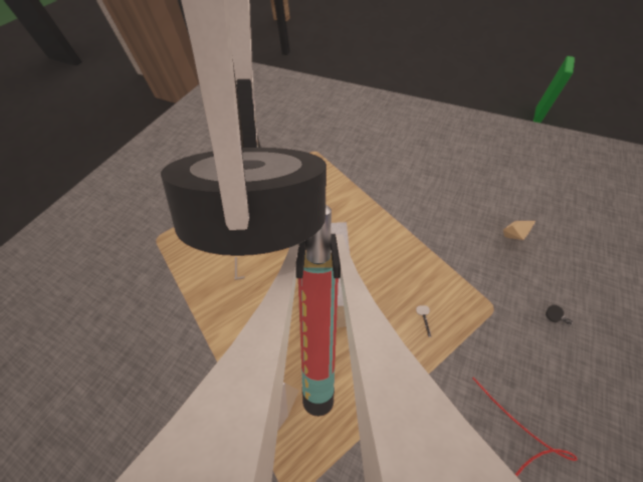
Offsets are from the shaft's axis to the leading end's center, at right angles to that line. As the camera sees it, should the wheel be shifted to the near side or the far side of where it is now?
the far side
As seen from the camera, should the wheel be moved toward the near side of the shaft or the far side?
far
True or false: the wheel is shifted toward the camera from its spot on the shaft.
True
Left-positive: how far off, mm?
20.8 mm
